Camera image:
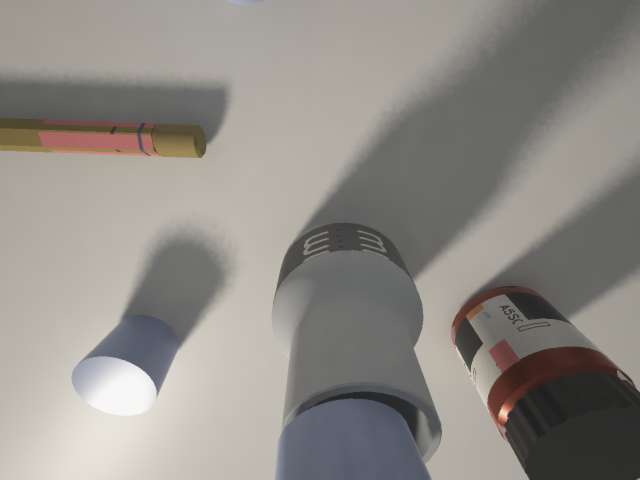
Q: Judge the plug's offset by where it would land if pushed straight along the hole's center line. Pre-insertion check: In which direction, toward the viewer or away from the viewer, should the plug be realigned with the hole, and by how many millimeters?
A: Away from the viewer, 1 mm

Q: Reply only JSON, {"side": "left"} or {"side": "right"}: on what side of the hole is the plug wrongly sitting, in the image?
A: {"side": "left"}

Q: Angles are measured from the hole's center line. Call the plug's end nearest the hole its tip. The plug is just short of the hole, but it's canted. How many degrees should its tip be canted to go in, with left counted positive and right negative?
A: -6°
